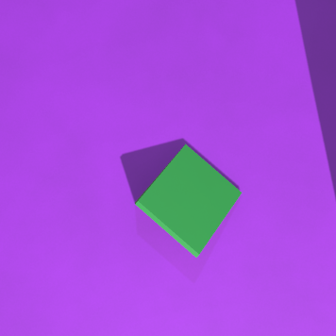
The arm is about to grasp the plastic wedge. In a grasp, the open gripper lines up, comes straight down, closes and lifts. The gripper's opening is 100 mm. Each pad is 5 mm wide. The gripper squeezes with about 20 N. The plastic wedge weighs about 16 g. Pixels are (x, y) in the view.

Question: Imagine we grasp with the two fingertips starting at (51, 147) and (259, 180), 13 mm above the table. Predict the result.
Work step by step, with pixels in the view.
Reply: Way in: clear.
Between the pads: nothing. They close 1 mm short of it.
Answer: The fingers miss it, and close on air.
